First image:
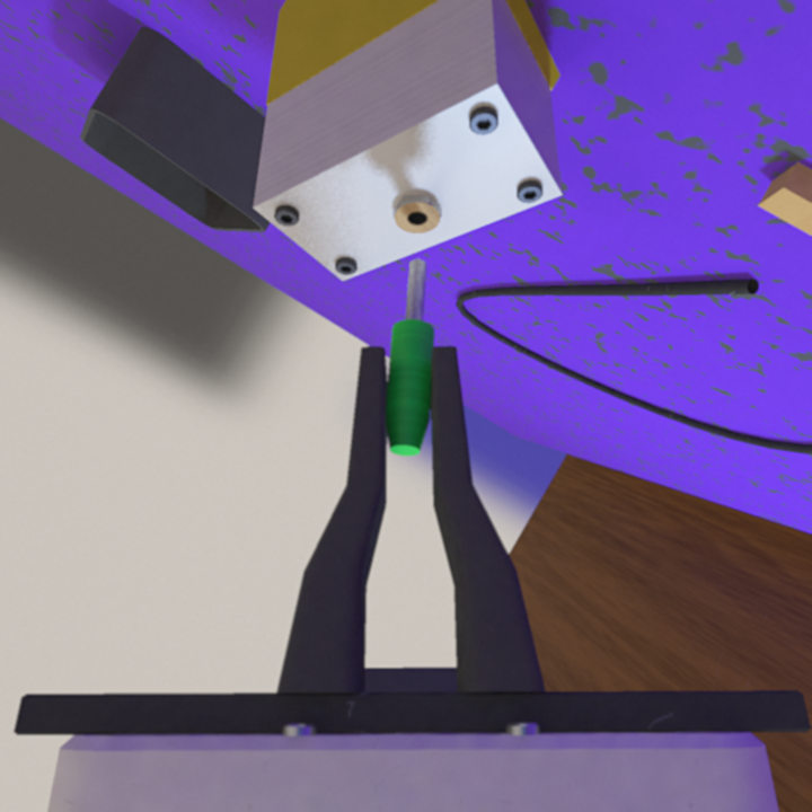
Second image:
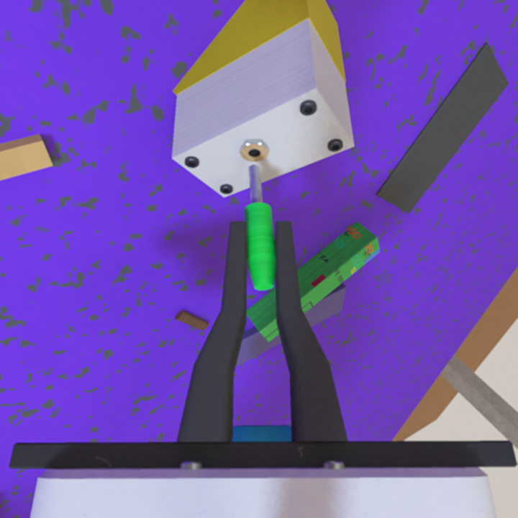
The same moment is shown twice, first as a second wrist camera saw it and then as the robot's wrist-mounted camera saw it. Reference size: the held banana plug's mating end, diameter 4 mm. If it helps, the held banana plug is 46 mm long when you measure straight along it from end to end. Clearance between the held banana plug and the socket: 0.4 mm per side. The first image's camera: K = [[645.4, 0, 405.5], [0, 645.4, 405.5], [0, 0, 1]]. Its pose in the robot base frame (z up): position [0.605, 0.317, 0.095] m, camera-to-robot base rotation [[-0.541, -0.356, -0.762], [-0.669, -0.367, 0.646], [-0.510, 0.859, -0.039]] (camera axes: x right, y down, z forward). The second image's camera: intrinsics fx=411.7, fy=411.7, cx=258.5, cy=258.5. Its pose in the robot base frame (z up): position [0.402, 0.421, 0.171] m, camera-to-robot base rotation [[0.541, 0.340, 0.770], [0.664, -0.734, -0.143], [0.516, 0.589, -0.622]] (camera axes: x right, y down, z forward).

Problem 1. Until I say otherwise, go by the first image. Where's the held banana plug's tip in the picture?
(418,262)
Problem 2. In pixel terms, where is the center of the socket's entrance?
(417,218)
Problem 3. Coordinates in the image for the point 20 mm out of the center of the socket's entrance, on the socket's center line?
(416,291)
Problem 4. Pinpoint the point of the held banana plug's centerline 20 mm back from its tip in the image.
(412,338)
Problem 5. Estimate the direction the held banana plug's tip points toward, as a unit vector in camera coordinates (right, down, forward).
[0.07, -0.91, 0.41]
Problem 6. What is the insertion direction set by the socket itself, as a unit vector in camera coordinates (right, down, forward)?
[0.01, -0.91, 0.42]
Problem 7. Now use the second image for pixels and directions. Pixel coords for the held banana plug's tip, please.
(253,166)
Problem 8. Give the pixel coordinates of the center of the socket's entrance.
(254,153)
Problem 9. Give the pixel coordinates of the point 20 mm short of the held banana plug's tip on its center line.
(257,215)
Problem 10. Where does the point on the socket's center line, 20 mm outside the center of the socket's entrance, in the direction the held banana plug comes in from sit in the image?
(255,198)
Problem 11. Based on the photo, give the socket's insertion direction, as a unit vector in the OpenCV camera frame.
[-0.02, -0.91, 0.42]
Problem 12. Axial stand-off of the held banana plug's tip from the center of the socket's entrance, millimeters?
9 mm
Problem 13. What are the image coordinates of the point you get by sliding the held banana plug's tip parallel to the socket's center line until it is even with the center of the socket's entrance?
(253,145)
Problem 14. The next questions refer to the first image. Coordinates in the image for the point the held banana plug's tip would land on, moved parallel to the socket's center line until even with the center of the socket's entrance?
(418,230)
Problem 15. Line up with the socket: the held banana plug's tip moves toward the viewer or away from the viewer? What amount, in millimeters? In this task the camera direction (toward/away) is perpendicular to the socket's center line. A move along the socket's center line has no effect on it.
4 mm toward
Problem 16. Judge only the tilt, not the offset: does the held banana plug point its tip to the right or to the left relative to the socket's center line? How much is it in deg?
3.1° right
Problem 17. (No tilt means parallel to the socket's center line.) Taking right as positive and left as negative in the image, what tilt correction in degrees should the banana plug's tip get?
-3.1°
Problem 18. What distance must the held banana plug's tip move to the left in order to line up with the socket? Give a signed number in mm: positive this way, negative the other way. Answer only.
0
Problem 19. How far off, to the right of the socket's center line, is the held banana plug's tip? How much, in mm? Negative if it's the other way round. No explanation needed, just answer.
0
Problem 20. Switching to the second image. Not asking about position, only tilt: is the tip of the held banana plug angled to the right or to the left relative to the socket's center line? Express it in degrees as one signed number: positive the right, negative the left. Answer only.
-3.1
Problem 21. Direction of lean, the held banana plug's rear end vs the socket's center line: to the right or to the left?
Right
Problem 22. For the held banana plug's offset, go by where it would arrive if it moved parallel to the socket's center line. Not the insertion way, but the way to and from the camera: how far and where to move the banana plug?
4 mm farther from the camera
